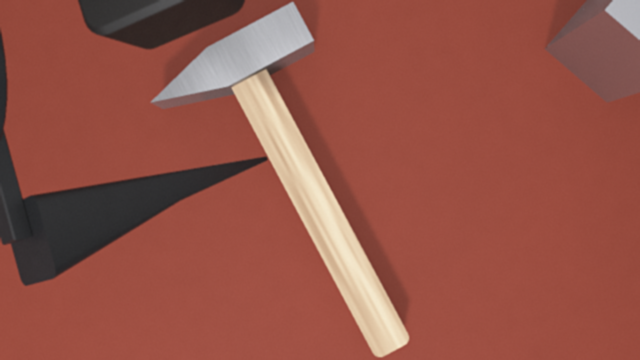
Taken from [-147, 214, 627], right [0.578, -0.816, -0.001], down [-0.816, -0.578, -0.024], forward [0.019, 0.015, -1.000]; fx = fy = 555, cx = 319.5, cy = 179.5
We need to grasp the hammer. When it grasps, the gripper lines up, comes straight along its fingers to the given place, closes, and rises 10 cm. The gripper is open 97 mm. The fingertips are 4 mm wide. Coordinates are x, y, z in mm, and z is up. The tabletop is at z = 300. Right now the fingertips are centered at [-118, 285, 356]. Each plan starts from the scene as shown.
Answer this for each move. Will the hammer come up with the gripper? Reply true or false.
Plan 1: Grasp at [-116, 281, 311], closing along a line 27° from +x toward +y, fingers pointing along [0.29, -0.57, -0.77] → true
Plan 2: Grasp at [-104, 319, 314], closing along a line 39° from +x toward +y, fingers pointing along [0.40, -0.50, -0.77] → true
